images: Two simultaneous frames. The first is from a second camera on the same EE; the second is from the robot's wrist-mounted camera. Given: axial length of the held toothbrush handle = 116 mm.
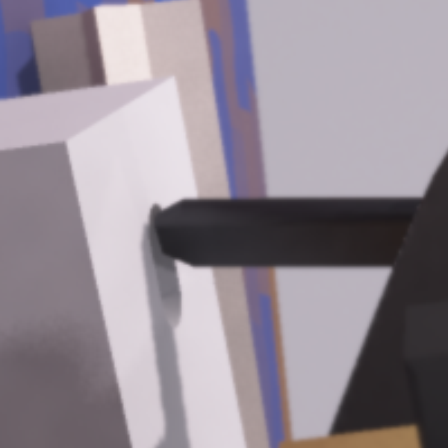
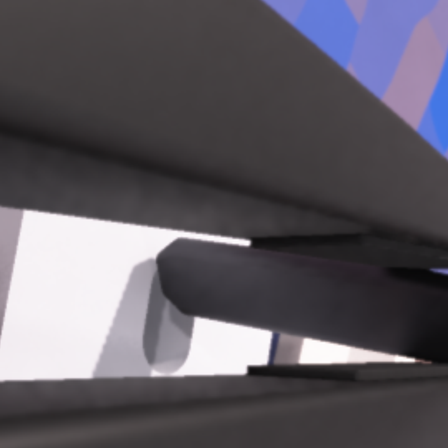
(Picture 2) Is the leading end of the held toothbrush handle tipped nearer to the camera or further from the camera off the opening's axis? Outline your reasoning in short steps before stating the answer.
If it were straight, the held toothbrush handle would be seen about 46° from end-on
It's seen about 44° from end-on
Its back end leans 46 - 44 = 2° nearer to the camera, so its leading end points further from the camera
Answer: Further
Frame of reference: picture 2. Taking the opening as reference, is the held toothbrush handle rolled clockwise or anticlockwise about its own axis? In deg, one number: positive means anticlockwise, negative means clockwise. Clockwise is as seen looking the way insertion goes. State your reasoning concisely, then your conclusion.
Across its leading end, its midline runs from (161, 250) to (169, 295)
Matched to the opening, that would run from (171, 250) to (159, 296)
So it's rolled about 34° anticlockwise
Answer: 34
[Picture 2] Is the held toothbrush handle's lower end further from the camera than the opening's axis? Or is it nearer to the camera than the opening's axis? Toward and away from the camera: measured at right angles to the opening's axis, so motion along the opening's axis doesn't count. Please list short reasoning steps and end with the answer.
Picture 2: leading end at (165, 273), opening at (171, 316)
Picture 1: leading end at (160, 233), opening at (165, 266)
Let g be the gap along the axis, d the offset away from picture 2's camera, and s the offset downward in picture 2
s ≈ -6.4 mm
In picture 2 it looks -0.9 mm out along the axis: 0.72 g + 0.69 d + 0.02 s = -0.9
In picture 1 it looks -0.2 mm out along the axis: 0.96 g + 0.24 d + 0.13 s = -0.2
Solving: g = 1.3 mm, d = -2.4 mm
Answer: Nearer
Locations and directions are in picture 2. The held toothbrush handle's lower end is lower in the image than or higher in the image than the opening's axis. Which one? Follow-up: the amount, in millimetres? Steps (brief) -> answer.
Leading end at (165, 273), opening at (171, 316)
Gap along the axis ≈ 1.3 mm
Pushed straight in, it lands at (158, 273)
Its miss has a component of 42.9 px toward the top of the picture
Scale that way ≈ 6.67 px/mm
Offset = 42.9 / 6.67 = 6.4 mm
Answer: Higher, 6.4 mm
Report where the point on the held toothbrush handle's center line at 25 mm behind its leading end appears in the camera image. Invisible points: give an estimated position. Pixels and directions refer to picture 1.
(345, 233)
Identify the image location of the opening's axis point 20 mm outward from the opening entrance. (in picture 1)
(307, 247)
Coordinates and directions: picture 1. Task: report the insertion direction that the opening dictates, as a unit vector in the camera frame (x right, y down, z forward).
[-0.99, 0.13, 0.06]
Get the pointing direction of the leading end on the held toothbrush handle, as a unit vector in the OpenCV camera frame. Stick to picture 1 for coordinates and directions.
[-1.00, 0.00, 0.04]
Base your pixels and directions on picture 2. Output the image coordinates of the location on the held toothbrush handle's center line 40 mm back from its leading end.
(390, 310)
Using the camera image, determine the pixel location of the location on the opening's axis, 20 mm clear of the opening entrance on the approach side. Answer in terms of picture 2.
(277, 318)
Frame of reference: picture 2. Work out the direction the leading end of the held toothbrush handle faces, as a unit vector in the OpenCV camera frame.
[-0.83, -0.16, 0.53]
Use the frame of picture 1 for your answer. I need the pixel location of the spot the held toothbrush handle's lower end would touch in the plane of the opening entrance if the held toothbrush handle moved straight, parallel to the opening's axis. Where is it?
(150, 234)
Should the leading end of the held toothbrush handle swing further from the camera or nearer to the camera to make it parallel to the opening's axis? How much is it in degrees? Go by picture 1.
Further, 1 degree
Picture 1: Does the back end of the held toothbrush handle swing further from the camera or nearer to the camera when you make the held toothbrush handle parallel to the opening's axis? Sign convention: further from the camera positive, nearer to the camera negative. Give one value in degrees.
-1
